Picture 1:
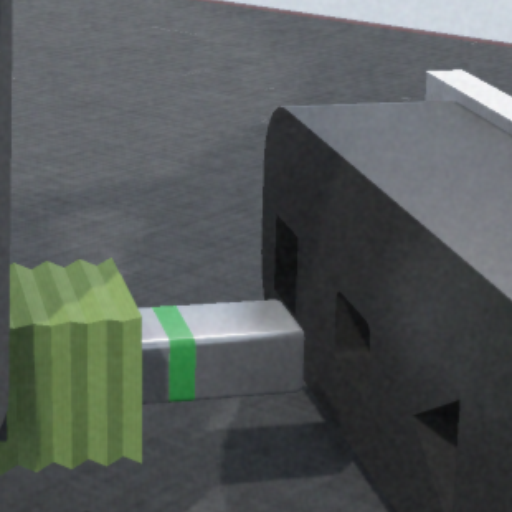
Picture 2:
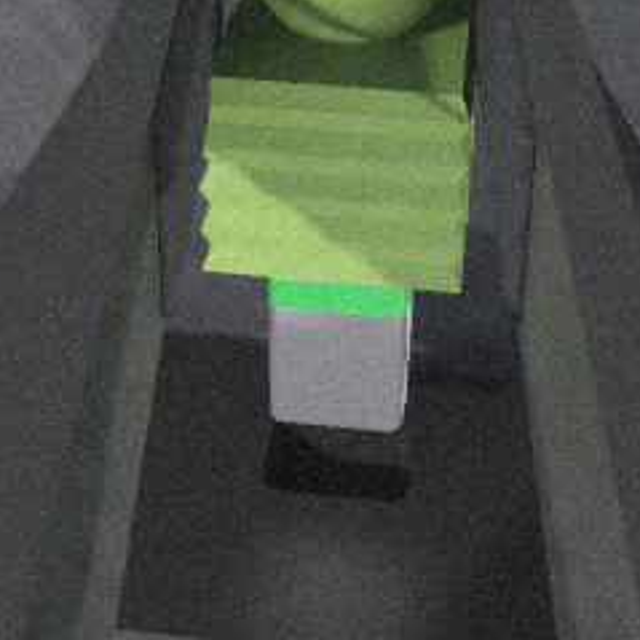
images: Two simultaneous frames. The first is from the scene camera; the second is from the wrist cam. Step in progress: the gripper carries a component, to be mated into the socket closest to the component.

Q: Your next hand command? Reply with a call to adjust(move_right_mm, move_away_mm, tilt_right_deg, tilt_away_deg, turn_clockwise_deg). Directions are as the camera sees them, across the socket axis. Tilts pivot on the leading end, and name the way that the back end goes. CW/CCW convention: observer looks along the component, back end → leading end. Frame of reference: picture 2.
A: adjust(0.0, 0.3, 0, 0, 0)
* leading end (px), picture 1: (290, 344)
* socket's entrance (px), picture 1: (351, 343)
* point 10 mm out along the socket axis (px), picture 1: (276, 348)
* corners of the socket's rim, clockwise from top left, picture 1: (336, 287), (370, 325), (367, 401), (333, 358)
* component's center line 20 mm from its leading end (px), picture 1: (136, 355)
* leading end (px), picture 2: (340, 397)
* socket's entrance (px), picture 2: (339, 457)
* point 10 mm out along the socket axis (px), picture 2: (340, 380)
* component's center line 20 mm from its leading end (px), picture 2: (343, 228)
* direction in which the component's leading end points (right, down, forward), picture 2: [-0.02, 0.89, 0.46]
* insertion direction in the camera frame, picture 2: [-0.02, 0.89, 0.47]
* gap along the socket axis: 8.1 mm
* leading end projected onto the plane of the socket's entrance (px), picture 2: (338, 460)
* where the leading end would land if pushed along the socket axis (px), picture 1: (351, 340)

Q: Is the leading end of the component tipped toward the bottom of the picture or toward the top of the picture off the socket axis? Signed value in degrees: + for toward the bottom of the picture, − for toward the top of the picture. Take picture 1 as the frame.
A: 0

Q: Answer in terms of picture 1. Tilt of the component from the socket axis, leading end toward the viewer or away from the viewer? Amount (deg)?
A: 0°
